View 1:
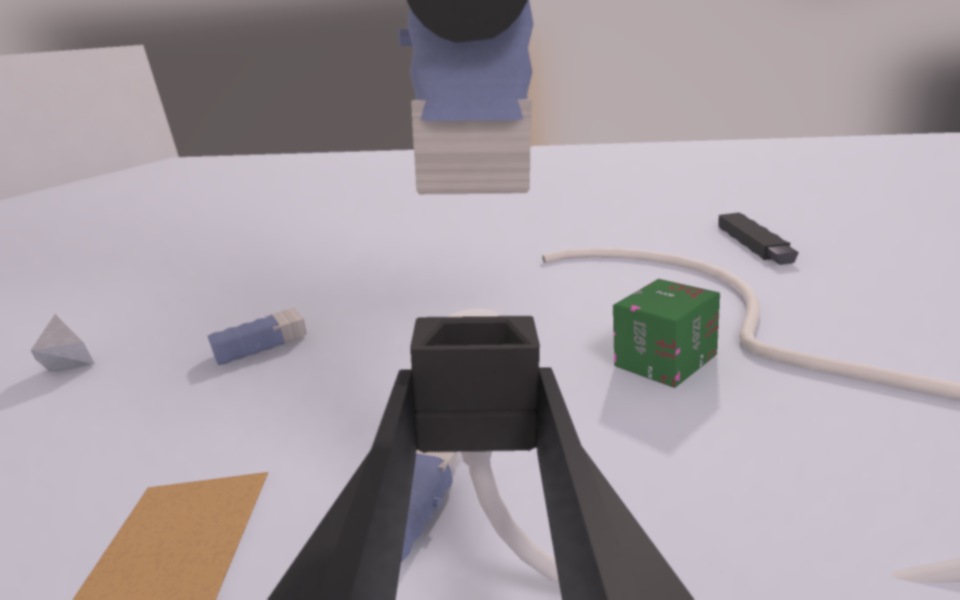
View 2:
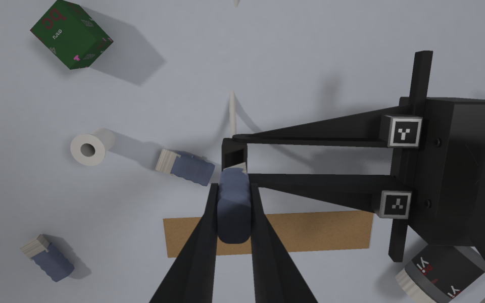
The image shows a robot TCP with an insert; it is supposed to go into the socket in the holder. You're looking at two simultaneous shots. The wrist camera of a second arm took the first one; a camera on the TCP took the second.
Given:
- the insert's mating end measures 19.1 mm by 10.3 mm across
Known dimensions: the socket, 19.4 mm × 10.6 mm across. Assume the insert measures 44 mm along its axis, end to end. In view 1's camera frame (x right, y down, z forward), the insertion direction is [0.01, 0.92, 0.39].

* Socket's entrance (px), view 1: (474, 331)
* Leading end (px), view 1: (472, 188)
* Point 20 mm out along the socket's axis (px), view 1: (473, 231)
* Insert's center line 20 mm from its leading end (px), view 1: (471, 65)
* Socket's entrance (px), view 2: (234, 165)
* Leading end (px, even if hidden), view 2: (234, 180)
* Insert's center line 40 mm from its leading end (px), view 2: (234, 215)
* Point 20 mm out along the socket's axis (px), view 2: (234, 175)
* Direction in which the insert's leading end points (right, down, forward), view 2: [-0.03, -0.23, 0.97]
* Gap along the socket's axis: 2.79 cm
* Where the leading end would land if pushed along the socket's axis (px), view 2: (234, 165)
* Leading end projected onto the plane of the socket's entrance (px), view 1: (474, 331)
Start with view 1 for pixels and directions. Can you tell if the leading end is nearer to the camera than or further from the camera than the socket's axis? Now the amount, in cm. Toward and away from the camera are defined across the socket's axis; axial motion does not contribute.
0.00 cm
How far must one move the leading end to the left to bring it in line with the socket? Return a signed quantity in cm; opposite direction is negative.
0.00
